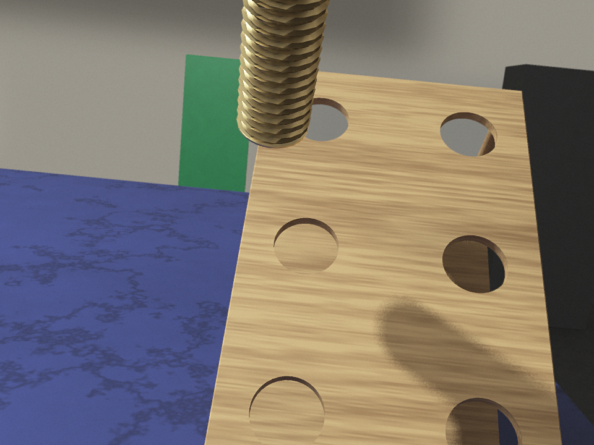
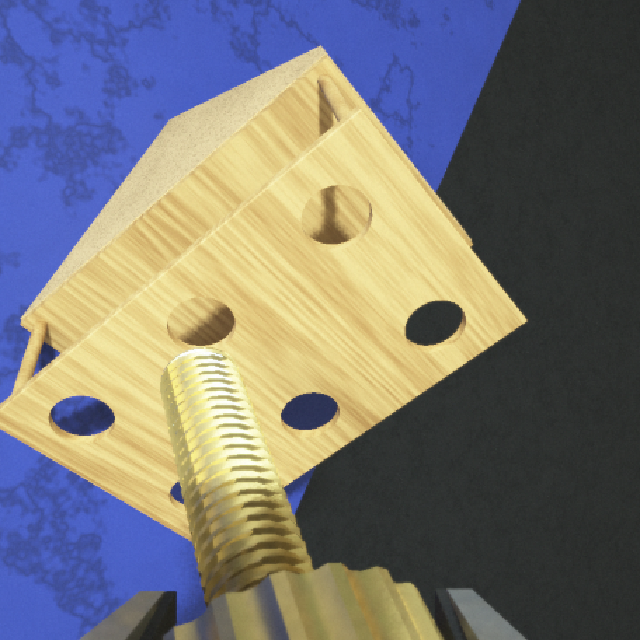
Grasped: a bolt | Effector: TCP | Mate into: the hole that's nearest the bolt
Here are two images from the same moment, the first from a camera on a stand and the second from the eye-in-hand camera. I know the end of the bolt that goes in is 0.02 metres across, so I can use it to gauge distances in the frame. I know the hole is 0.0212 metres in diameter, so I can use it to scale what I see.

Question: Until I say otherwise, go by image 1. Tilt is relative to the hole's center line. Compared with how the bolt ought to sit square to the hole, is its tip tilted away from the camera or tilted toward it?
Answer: Toward it
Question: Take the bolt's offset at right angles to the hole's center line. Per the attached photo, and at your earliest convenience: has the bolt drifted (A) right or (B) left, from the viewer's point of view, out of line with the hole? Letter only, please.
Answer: B
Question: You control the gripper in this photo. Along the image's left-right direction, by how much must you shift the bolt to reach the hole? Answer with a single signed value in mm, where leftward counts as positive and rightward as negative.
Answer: -11.1 mm
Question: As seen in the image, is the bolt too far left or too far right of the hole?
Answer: Too far left
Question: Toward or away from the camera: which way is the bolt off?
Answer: Away from the camera
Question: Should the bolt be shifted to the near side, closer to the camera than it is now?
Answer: Yes
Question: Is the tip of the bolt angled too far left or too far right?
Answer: Too far left
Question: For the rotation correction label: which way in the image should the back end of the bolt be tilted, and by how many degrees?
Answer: Left, 4°
